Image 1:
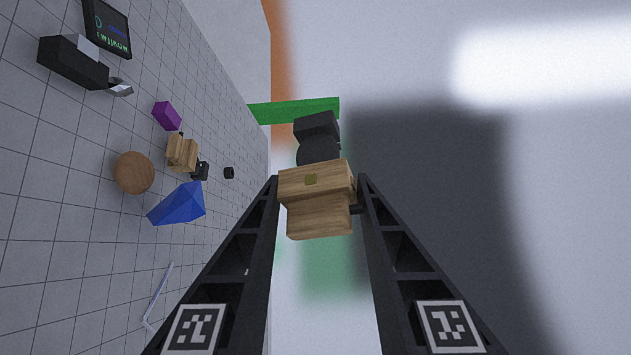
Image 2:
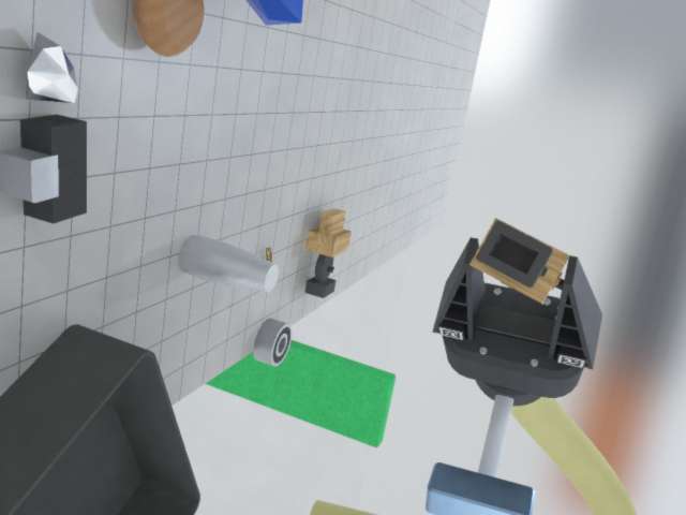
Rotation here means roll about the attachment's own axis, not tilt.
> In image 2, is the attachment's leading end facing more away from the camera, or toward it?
Toward

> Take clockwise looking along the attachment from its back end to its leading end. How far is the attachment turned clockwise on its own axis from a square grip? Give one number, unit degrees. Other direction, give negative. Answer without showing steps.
-17.2
